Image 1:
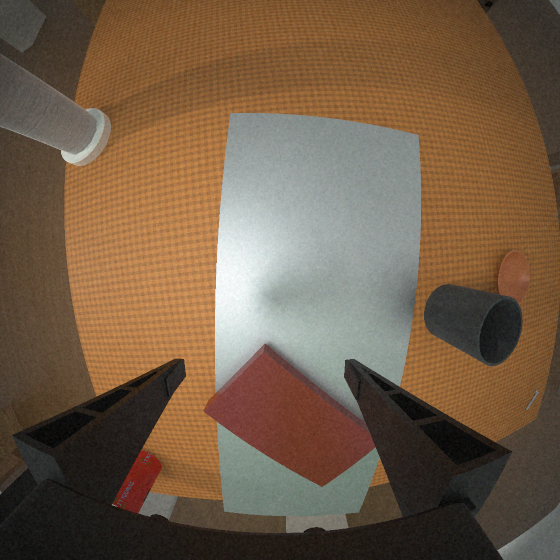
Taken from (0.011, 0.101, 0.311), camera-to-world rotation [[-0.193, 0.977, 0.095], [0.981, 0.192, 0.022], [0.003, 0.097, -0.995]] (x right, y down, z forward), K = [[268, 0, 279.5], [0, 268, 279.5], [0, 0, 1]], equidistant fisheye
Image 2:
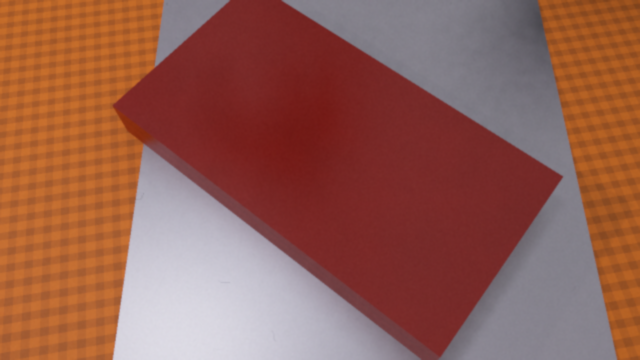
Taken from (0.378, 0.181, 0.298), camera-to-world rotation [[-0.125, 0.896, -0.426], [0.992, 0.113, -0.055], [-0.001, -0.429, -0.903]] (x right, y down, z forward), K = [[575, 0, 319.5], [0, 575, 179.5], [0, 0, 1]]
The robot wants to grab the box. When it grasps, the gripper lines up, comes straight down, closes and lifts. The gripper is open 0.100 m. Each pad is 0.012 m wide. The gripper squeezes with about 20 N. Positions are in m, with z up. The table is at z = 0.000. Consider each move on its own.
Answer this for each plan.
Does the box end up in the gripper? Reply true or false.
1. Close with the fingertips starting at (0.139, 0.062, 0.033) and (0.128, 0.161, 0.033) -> false
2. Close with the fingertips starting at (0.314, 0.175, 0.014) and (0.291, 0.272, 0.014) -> false
